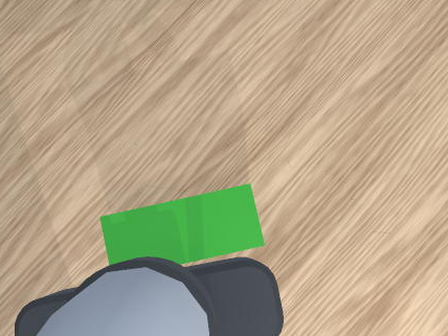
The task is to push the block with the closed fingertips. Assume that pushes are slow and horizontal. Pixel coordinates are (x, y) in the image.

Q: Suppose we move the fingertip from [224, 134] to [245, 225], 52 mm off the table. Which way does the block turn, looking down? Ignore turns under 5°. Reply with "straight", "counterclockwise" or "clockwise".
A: clockwise
